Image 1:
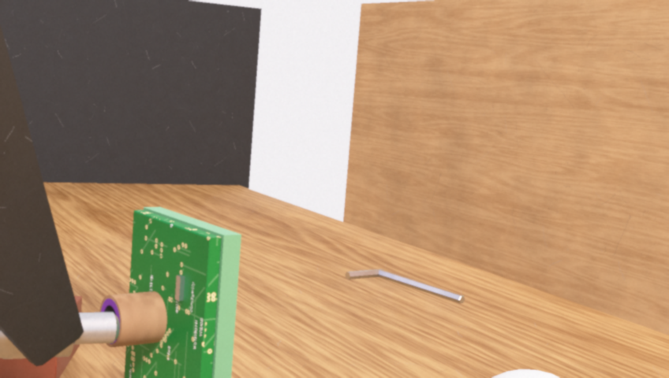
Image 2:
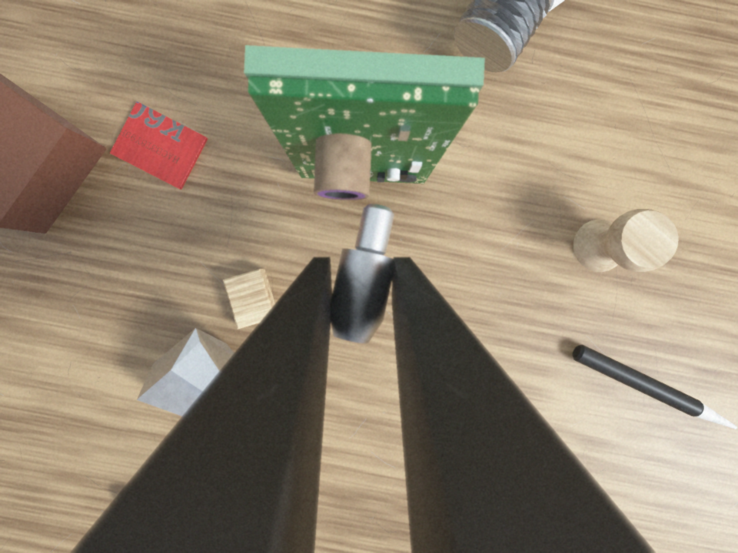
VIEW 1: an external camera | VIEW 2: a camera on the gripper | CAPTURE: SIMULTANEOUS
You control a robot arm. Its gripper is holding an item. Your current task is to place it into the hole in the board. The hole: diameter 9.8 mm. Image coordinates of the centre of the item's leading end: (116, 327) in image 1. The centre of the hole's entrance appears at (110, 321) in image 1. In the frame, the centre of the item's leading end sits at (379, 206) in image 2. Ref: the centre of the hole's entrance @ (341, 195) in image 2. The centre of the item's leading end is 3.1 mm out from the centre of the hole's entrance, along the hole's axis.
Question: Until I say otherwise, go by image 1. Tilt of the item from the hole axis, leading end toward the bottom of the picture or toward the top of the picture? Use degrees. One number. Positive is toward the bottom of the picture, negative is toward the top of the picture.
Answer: 4
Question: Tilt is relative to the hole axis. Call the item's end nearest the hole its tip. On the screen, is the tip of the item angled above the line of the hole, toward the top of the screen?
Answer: No
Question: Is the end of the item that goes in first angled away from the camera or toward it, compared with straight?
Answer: toward
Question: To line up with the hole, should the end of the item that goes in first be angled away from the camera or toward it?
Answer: away
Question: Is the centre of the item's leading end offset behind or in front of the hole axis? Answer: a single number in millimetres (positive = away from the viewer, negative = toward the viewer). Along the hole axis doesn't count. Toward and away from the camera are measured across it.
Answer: -11
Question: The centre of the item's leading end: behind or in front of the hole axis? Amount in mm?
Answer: 11 mm in front
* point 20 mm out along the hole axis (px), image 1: (46, 327)
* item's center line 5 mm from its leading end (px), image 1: (99, 327)
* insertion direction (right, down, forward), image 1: [0.79, -0.01, 0.61]
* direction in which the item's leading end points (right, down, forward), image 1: [0.88, 0.04, 0.47]
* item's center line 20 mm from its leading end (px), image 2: (364, 275)
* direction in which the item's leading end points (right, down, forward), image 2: [0.21, -0.98, 0.03]
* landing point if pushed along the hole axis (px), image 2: (380, 196)
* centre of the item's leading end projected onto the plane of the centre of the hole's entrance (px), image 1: (126, 326)
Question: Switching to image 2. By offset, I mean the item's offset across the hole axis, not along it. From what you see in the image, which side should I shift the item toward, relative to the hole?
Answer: The left
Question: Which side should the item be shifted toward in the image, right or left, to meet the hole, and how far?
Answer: Left, 11 mm
